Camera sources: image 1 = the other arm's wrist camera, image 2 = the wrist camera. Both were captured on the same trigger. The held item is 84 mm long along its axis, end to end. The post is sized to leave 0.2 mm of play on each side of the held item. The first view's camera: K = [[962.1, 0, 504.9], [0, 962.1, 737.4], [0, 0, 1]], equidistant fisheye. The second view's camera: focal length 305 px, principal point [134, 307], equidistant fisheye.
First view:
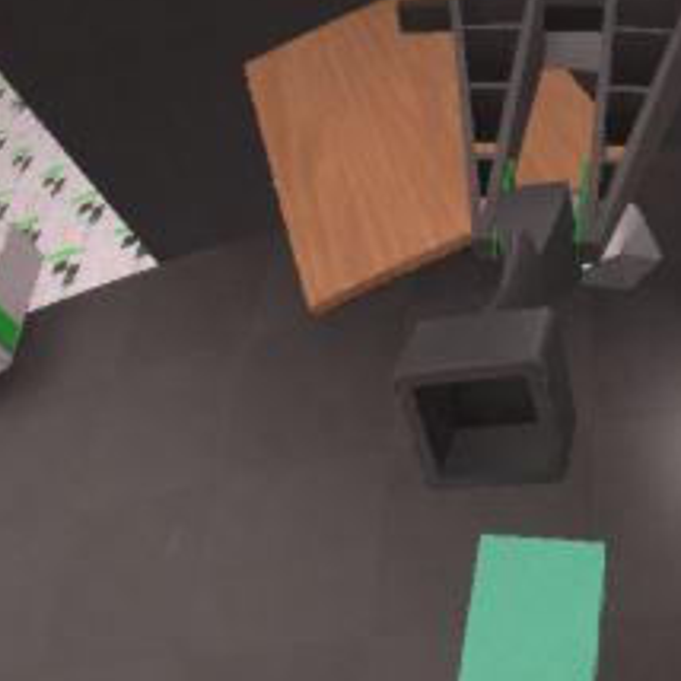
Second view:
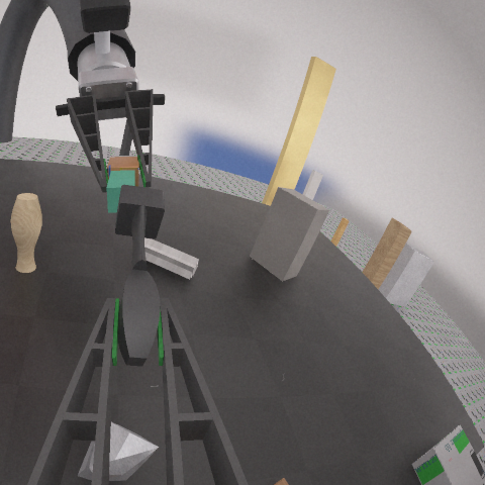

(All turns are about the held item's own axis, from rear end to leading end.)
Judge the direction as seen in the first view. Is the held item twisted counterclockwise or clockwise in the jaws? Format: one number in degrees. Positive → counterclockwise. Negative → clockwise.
9.8
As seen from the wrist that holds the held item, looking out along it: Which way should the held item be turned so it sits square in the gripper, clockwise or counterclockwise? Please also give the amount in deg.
9.8° counterclockwise
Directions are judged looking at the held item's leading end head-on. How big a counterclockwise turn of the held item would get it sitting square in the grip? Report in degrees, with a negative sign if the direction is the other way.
-9.8
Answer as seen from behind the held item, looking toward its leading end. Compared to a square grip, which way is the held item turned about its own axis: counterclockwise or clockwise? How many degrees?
9.8° clockwise
